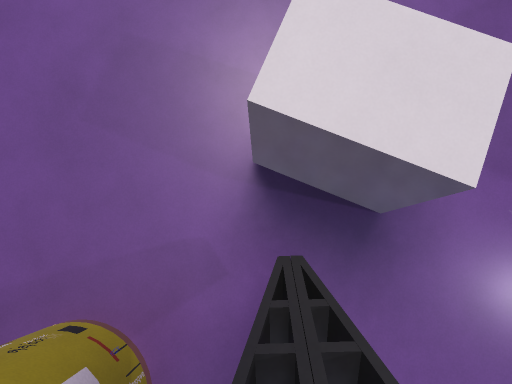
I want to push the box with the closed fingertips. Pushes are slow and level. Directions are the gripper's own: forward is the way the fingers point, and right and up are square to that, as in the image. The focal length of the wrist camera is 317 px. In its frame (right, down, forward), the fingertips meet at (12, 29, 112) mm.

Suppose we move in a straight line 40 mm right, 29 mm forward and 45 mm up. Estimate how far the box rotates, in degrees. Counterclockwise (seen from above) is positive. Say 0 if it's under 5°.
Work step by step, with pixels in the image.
The push goes from (289, 274) to (389, 126).
In the image, it goes mostly up.
The center of mass is at (351, 119).
The push's line passes right of the center of mass.
Pushing up, right of the center of mass, turns it counterclockwise.
Answer: 42
